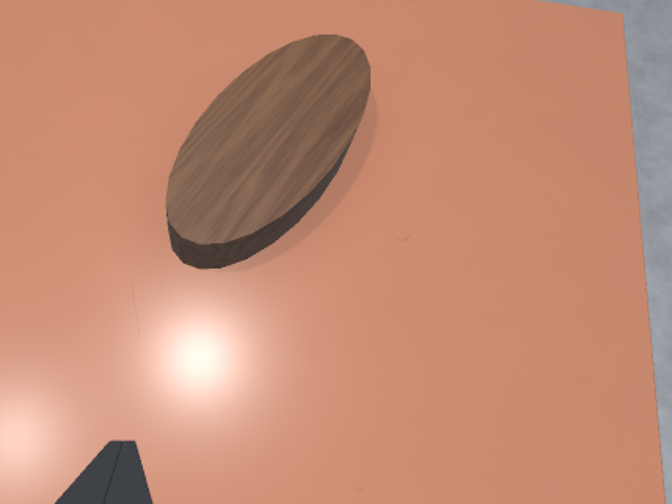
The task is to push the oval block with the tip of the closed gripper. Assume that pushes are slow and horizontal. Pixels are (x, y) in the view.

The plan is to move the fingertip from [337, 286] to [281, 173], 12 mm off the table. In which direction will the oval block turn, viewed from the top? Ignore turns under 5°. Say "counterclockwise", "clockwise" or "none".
none
